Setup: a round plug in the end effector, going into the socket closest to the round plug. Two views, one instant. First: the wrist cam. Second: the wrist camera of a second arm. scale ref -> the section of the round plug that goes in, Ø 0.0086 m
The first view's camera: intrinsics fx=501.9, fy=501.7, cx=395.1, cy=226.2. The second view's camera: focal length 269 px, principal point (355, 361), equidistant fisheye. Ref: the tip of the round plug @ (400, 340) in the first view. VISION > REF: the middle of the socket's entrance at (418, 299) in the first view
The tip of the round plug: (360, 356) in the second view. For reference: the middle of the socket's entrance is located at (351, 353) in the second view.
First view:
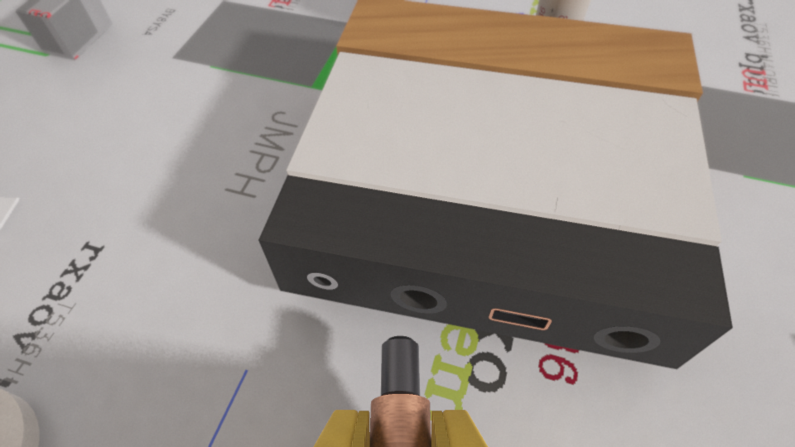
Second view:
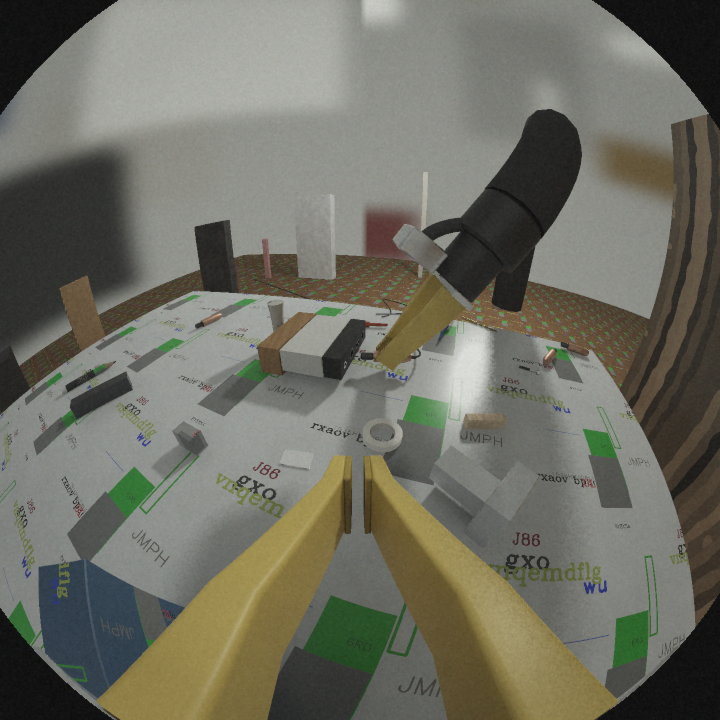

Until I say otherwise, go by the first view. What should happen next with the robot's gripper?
Swing the round plug's rear end 12° left, pivoting on its tip. Move the round plug 2.1 mm right. Then slide it straight in.

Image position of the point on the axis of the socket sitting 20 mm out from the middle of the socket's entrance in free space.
(401, 380)

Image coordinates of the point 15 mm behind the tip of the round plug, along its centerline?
(400, 407)

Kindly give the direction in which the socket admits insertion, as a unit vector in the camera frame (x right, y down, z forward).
[0.21, -0.80, 0.55]

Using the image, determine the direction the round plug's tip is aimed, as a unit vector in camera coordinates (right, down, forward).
[0.00, -0.82, 0.58]

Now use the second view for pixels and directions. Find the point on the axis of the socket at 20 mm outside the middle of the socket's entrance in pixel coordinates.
(369, 356)

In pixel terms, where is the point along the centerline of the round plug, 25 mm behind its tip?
(383, 356)

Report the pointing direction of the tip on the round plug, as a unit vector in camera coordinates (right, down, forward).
[-1.00, -0.03, 0.06]

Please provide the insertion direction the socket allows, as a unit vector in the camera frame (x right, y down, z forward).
[-0.96, -0.15, 0.23]

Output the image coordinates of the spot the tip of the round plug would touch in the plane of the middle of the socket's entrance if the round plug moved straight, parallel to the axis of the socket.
(351, 354)

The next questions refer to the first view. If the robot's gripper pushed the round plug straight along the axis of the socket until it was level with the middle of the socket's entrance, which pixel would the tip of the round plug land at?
(409, 298)

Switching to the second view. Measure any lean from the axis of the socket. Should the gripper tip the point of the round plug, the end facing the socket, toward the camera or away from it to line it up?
Away from it

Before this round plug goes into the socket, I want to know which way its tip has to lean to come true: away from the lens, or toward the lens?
Away from the lens
